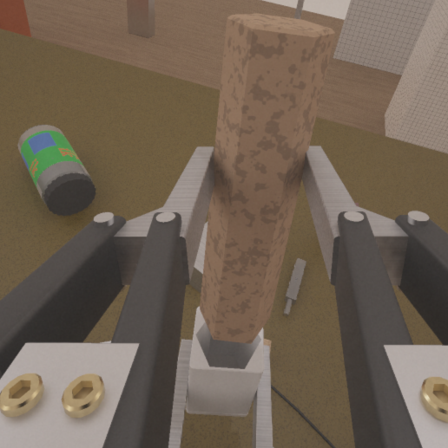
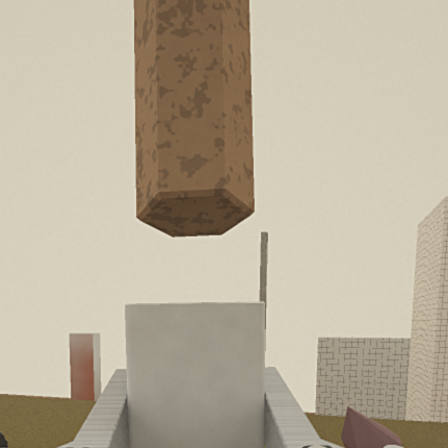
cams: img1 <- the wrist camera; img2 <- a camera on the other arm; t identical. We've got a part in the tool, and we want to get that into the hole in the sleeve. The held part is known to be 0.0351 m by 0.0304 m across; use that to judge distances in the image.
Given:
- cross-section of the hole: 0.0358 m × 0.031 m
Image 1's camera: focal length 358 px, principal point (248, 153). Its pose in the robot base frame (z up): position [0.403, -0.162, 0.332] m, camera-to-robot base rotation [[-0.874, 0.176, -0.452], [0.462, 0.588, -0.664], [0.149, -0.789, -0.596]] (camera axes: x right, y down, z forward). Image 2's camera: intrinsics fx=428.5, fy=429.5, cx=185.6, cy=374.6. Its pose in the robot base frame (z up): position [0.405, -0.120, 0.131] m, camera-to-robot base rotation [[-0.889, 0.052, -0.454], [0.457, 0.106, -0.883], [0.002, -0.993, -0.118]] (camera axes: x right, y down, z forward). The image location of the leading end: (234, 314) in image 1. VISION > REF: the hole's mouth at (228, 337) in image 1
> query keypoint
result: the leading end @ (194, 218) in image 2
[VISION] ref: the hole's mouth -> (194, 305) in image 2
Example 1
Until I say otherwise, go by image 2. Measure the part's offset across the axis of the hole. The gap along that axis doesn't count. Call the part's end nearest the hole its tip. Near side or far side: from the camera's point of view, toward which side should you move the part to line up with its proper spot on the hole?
Far side
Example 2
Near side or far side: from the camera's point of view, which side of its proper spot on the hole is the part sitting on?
Near side
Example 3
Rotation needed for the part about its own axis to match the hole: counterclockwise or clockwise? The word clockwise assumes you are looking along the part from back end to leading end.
Counterclockwise
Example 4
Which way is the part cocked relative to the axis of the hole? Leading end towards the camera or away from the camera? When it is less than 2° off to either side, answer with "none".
Towards
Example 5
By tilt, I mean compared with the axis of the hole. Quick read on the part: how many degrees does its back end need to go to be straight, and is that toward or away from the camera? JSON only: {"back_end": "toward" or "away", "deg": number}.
{"back_end": "toward", "deg": 9.3}
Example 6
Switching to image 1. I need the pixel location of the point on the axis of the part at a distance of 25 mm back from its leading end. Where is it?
(240, 278)
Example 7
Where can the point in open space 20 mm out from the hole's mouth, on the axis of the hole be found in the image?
(232, 318)
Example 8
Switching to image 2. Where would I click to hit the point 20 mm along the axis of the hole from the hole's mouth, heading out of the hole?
(193, 237)
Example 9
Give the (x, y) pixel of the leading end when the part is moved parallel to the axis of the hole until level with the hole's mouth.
(195, 305)
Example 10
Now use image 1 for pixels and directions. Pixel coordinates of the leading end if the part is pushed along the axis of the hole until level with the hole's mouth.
(229, 339)
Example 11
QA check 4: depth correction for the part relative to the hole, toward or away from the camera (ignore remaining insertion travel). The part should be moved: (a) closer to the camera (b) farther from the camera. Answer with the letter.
b
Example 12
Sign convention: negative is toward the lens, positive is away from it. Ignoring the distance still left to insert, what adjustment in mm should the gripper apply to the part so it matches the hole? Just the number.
1.1
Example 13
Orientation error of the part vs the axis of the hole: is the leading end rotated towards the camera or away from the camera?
Towards
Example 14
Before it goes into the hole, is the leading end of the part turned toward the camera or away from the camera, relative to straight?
toward
